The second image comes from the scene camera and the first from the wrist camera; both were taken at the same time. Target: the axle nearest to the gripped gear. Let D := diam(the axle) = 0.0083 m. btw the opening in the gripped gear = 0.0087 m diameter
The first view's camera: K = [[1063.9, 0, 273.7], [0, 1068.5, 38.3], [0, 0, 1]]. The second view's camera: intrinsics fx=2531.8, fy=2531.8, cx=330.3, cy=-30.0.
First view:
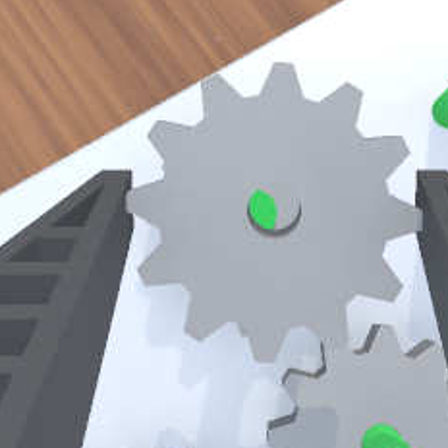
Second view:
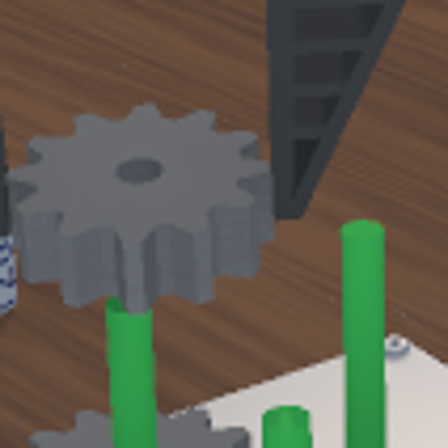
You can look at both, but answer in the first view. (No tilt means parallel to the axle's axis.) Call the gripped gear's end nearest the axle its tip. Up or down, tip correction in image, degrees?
Down 8°
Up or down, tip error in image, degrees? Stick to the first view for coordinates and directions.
Up 8°
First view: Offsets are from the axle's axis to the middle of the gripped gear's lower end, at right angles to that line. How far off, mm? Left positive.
-3.4 mm
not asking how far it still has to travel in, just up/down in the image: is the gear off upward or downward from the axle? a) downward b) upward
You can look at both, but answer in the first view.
b
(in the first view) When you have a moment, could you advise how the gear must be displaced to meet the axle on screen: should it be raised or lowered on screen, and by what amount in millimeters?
Lowered, 0.7 mm
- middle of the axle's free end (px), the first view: (254, 212)
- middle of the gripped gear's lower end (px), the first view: (274, 204)
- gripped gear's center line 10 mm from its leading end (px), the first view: (274, 208)
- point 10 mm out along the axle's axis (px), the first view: (254, 209)
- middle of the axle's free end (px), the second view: (128, 303)
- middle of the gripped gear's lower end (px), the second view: (143, 239)
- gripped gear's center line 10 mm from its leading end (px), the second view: (140, 193)
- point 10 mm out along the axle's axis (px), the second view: (125, 253)
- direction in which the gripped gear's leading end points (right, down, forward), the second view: [0.02, 0.89, 0.45]
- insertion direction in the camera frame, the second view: [0.02, 0.94, 0.33]
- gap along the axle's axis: 12.3 mm
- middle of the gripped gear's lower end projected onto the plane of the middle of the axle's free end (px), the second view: (146, 300)
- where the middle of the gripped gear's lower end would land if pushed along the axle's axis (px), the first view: (273, 209)
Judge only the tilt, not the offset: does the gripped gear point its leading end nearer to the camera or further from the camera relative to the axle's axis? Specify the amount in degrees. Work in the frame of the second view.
8° further
